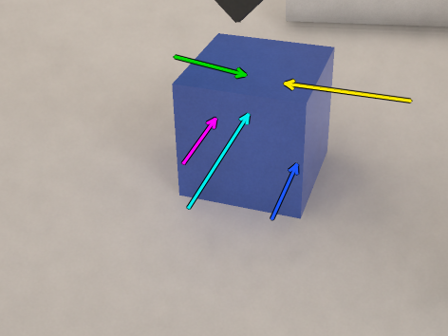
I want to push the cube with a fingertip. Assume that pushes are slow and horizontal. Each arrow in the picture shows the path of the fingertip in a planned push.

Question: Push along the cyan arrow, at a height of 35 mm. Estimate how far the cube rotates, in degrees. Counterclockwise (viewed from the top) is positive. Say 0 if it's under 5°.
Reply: 0
